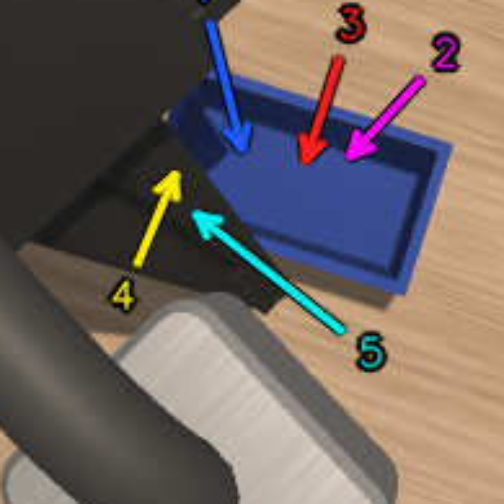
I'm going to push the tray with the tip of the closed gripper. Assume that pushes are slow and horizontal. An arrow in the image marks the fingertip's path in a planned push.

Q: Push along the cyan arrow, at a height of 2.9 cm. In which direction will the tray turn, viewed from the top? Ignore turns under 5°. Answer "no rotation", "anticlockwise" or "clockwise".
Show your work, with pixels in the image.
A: The push goes from [341, 330] to [197, 215].
In the image, it goes mostly left.
The center of mass is at [301, 176].
The push's line passes below the center of mass.
Pushing left, below the center of mass, turns it clockwise.
Answer: clockwise
